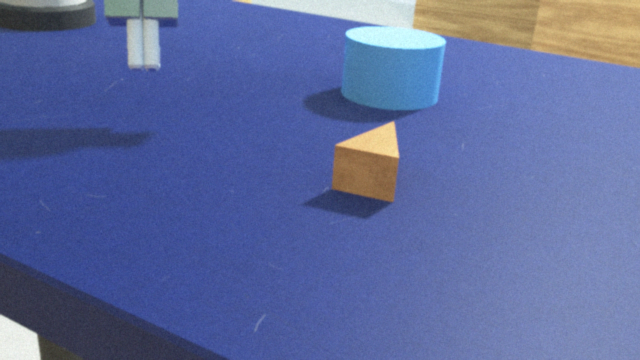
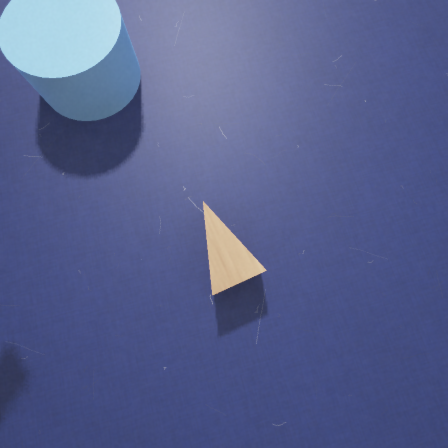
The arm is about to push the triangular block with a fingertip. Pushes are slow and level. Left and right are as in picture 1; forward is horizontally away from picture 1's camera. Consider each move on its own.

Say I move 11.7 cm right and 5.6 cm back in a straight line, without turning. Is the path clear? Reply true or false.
true

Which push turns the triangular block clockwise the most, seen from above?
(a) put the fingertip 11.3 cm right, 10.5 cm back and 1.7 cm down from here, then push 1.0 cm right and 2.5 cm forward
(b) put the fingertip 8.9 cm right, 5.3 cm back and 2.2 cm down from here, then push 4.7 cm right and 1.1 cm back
(b)

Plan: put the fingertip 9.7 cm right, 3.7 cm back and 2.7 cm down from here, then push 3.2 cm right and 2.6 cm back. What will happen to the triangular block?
It slides, and turns clockwise by about 40° (seen from above).

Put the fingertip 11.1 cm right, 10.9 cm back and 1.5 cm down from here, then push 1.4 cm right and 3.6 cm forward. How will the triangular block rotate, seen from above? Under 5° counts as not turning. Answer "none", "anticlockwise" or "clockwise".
none

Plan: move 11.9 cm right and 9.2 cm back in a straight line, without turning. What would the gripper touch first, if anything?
Nothing

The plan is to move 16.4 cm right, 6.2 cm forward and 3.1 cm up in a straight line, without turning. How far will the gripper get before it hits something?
All the way
